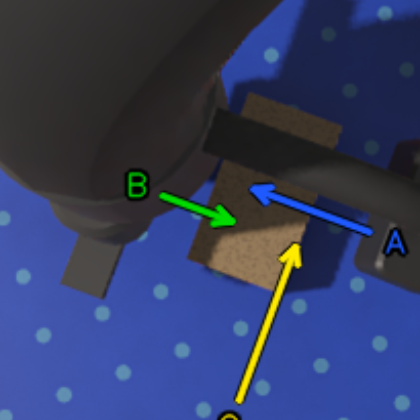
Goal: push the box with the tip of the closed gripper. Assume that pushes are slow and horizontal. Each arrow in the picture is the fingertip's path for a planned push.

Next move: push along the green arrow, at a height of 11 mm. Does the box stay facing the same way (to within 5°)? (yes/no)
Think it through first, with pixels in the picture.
The push goes from (162, 195) to (231, 221).
In the picture, it goes mostly right.
The center of mass is at (265, 194).
The push's line passes below the center of mass.
Pushing right, below the center of mass, turns it counterclockwise.
Answer: no
